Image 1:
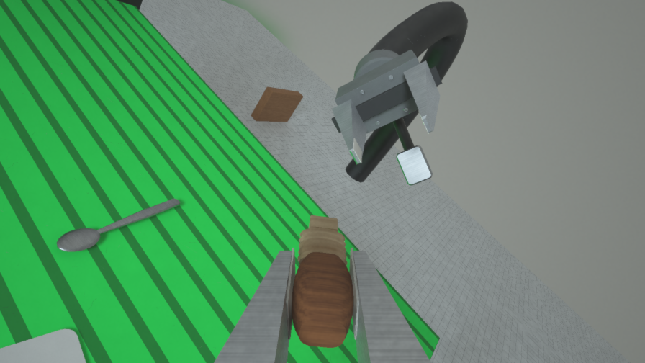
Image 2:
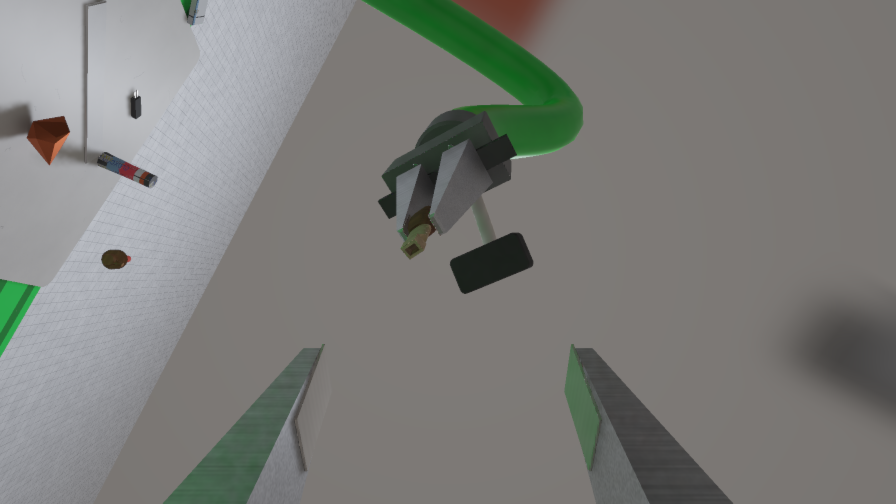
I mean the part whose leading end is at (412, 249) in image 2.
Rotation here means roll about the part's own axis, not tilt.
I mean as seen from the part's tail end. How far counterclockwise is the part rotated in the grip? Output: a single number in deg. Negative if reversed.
-8

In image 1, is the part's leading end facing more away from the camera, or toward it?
Away

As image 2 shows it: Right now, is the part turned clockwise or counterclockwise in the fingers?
Counterclockwise

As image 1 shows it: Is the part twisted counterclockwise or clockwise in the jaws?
Clockwise

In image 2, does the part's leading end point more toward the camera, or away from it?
Toward
